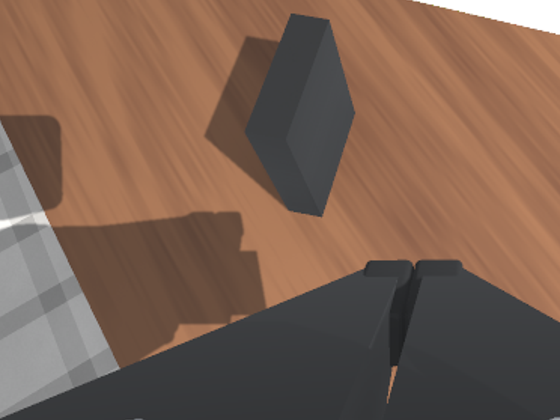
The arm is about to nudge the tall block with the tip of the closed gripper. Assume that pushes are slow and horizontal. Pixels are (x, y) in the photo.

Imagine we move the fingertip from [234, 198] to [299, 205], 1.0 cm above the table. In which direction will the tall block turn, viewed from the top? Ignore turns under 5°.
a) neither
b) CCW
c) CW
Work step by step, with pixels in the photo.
In the photo, it goes mostly right.
The center of mass is at [307, 121]. Projected to the push's height, it's at [318, 149].
The push's line passes below the center of mass.
Pushing right, below the center of mass, turns it counterclockwise.
Answer: b
